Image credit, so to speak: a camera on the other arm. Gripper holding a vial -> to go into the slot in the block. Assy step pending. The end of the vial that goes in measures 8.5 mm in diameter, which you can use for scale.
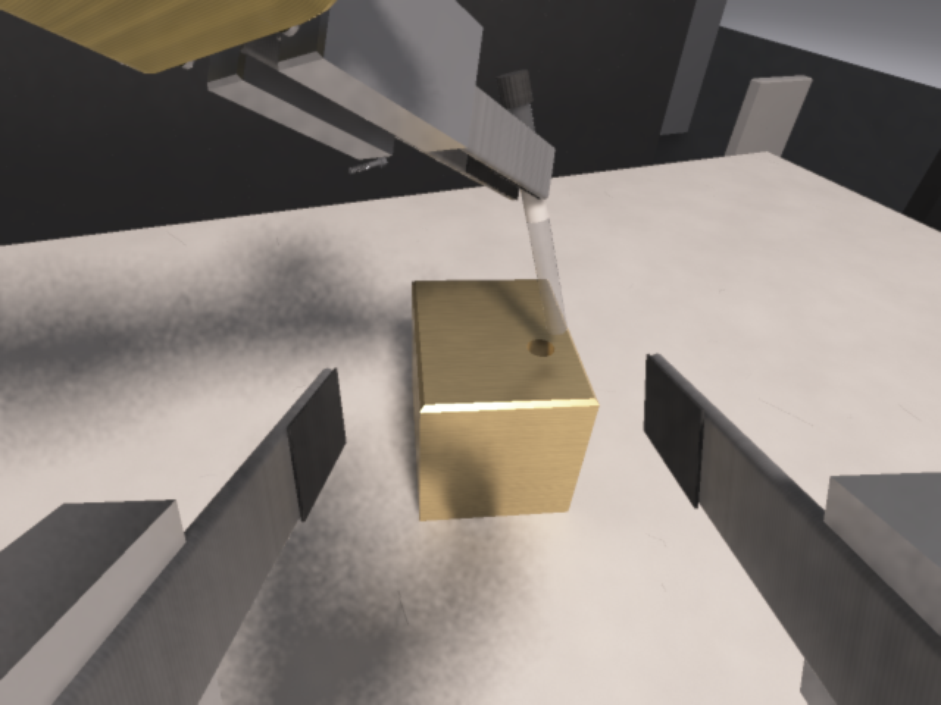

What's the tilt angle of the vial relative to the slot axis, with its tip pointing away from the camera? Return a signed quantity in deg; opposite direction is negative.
-5
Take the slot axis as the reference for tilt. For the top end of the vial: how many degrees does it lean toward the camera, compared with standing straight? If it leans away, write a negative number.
-5°
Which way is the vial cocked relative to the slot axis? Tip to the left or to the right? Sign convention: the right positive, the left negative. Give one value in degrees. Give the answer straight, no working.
18
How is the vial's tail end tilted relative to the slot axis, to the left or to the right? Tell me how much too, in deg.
left, 18°
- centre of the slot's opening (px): [540, 347]
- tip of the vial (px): [557, 330]
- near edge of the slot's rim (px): [539, 356]
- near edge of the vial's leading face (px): [556, 335]
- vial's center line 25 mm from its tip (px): [547, 275]
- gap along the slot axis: 12 mm
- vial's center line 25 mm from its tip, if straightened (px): [567, 278]
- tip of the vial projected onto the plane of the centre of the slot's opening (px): [553, 352]
